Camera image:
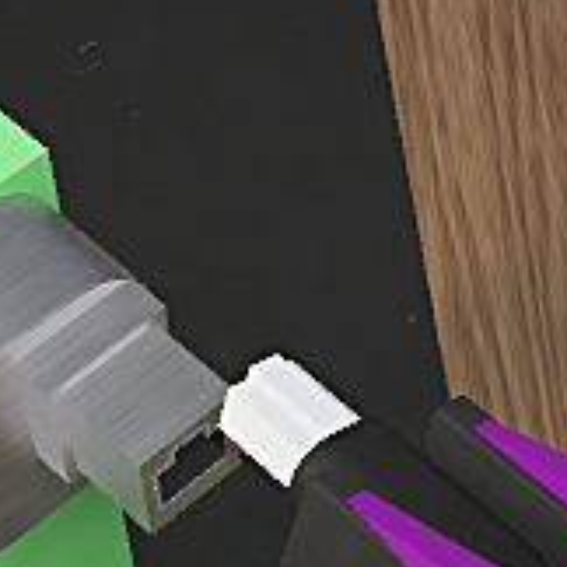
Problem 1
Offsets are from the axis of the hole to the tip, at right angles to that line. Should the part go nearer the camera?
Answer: No
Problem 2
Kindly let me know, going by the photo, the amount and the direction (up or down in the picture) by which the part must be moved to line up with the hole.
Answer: Down, 13 mm
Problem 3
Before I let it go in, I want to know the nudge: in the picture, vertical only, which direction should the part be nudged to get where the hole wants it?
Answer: Down
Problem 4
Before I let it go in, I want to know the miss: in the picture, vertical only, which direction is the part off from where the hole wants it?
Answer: Up
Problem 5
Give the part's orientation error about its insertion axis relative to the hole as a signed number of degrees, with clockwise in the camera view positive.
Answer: 19°
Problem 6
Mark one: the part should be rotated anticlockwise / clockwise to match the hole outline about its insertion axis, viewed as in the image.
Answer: anticlockwise
